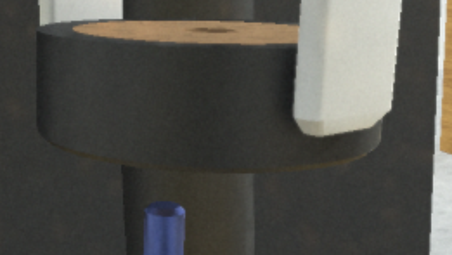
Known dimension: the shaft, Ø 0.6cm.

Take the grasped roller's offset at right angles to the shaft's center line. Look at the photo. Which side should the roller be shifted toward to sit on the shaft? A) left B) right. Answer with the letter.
A

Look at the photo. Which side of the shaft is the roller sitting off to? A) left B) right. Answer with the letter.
B

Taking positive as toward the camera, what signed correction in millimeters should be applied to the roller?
-4 mm

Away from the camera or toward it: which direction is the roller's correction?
Away from the camera.

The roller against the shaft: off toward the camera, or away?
toward the camera
